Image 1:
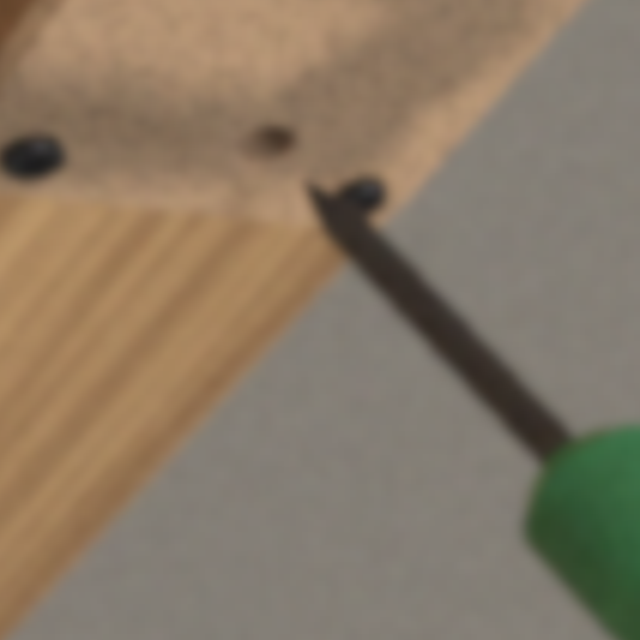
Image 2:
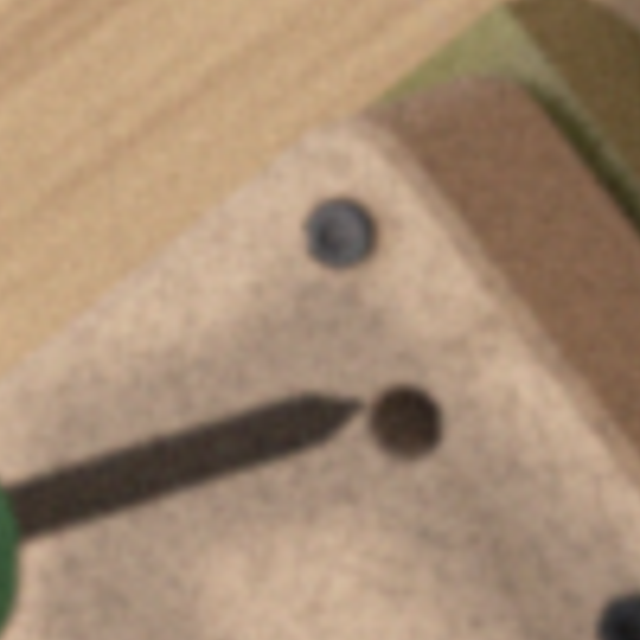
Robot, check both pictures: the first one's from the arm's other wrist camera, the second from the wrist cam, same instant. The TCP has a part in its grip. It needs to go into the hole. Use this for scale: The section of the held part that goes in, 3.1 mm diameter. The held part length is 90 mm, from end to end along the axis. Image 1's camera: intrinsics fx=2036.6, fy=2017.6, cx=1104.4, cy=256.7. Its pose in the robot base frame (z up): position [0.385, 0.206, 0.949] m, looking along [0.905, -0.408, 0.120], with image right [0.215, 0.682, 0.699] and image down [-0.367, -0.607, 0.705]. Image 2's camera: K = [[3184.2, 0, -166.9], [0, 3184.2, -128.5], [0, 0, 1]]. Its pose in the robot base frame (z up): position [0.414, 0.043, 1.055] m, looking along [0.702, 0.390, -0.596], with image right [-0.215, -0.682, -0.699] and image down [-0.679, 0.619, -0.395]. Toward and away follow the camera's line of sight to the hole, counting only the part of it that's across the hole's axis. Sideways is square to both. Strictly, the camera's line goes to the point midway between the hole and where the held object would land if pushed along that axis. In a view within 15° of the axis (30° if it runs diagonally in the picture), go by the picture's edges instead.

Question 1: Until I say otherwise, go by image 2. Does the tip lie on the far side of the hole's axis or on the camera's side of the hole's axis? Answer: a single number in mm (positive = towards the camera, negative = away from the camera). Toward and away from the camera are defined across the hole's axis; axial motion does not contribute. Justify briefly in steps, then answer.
Image 2: tip at (362, 402), hole at (406, 423)
Image 1: tip at (305, 183), hole at (265, 146)
Let g be the gap along the axis, d the offset away from image 2's camera, and s the offset downward in image 2
s ≈ -2.1 mm
In image 2 it looks 1.4 mm out along the axis: 0.36 g + 0.93 d + 0.02 s = 1.4
In image 1 it looks 3.4 mm out along the axis: 0.81 g - 0.4 d - 0.42 s = 3.4
Solving: g = 3.3 mm, d = 0.3 mm
So: -0.3
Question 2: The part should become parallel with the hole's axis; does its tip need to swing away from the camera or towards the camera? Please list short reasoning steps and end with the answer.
Tip at (362, 402)
20 mm back along its center line: (125, 478)
If it were straight, that would be at (230, 481)
The difference has a component of 95.3 px away from the camera
At about 18.5 px/mm, that's 95.3 / 18.5 = 5.2 mm
Its rear end leans asin(5.2 / 20) = 15° that way, so its tip points towards the camera
So: Away
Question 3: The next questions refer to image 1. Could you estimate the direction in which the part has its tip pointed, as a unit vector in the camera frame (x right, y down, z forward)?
[-0.70, -0.62, 0.35]
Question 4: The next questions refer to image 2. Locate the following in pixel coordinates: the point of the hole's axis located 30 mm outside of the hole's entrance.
(206, 549)
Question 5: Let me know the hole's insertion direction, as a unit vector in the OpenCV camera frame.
[0.47, -0.04, 0.88]
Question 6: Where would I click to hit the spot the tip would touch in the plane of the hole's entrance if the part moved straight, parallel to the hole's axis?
(381, 391)
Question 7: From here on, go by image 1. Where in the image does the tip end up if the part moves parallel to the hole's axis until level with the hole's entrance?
(291, 149)
